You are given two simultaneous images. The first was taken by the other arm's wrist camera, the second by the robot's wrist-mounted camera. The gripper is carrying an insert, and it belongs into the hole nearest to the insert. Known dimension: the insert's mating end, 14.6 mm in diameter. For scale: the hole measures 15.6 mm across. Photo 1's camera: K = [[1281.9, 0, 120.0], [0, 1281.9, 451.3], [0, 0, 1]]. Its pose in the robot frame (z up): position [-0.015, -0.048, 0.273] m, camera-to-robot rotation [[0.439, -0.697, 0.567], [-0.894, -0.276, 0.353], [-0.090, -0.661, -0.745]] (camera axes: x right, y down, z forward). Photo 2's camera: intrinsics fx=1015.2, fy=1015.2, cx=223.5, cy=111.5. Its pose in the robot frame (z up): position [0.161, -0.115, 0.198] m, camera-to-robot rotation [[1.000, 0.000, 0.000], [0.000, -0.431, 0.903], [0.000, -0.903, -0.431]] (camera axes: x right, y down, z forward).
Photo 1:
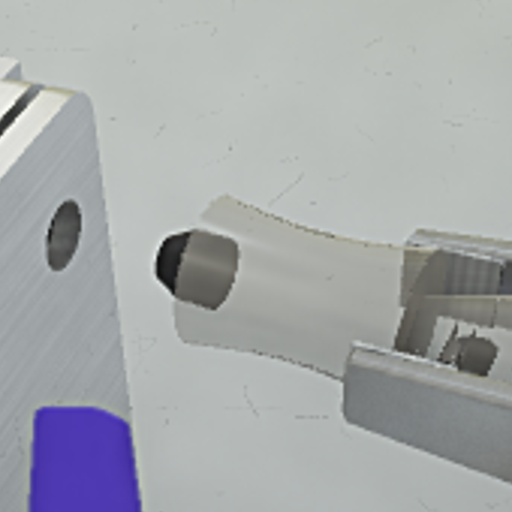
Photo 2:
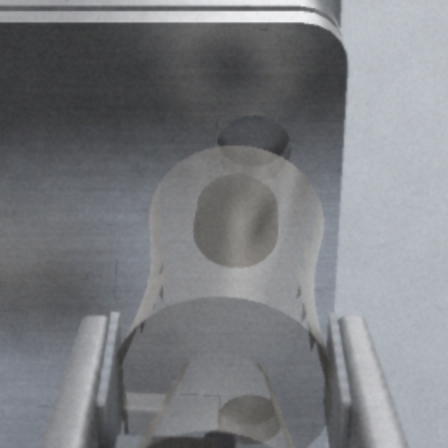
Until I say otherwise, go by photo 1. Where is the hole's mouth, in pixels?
(63, 235)
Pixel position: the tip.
(165, 258)
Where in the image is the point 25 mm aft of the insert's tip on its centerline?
(279, 289)
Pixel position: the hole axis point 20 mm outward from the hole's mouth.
(148, 256)
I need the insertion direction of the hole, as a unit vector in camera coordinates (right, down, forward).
[-0.89, -0.28, 0.35]
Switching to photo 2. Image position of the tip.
(238, 195)
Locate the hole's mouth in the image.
(253, 149)
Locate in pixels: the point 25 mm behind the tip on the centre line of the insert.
(232, 272)
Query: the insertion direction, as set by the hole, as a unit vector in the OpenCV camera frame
[0.00, -0.43, 0.90]
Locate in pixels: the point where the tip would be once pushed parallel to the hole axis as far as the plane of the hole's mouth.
(236, 131)
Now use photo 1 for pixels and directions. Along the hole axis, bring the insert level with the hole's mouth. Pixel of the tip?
(53, 230)
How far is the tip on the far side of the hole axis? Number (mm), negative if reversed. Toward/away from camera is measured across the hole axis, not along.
-5.3
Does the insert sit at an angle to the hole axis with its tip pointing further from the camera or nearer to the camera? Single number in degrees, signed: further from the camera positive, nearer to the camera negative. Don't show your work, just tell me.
3
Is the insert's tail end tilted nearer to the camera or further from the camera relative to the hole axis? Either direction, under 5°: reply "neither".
neither
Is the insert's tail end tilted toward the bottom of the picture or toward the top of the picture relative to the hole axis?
Down
